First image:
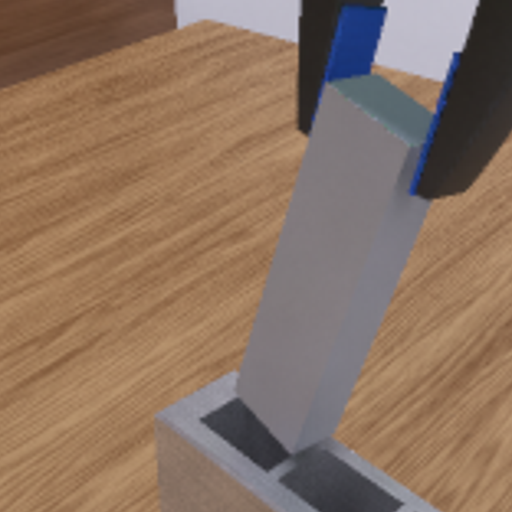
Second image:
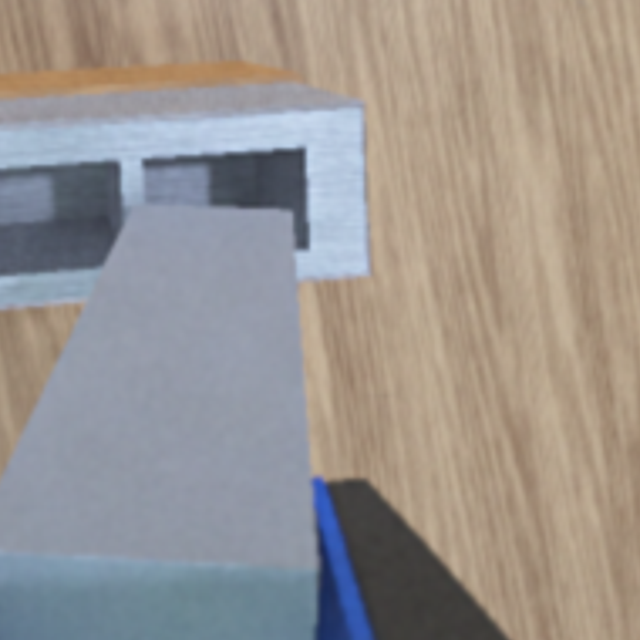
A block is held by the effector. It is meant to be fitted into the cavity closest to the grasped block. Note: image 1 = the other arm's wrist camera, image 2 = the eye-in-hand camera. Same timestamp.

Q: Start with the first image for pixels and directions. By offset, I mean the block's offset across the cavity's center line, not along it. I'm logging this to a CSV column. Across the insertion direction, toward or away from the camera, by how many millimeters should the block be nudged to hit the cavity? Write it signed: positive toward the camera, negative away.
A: 1.8
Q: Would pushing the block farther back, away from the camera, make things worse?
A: Yes
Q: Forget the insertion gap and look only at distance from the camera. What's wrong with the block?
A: Too far from the camera.
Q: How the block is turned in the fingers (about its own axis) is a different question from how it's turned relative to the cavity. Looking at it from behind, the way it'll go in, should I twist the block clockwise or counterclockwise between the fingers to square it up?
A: counterclockwise
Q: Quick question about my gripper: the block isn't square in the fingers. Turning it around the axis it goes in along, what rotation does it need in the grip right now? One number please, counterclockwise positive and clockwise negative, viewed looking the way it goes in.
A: 3.6°
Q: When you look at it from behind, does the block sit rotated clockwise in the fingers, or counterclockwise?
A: clockwise
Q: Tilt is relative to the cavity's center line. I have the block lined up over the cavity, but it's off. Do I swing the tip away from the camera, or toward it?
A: Toward the camera.
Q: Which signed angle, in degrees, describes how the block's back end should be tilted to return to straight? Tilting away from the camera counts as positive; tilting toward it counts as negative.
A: +6.1°
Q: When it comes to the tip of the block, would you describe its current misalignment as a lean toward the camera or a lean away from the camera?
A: Away
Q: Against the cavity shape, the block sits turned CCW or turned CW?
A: CW
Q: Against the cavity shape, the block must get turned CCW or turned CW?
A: CCW
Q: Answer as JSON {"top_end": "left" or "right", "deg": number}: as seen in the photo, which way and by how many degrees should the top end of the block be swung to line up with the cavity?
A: {"top_end": "left", "deg": 12.1}
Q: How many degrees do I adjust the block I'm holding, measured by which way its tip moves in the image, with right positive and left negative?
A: 12.1°
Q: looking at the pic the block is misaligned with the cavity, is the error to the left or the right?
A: to the right
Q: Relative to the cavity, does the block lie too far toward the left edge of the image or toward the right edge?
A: It lies too far toward the right edge.
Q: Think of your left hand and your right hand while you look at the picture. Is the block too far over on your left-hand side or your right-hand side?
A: It's too far over on the right-hand side.
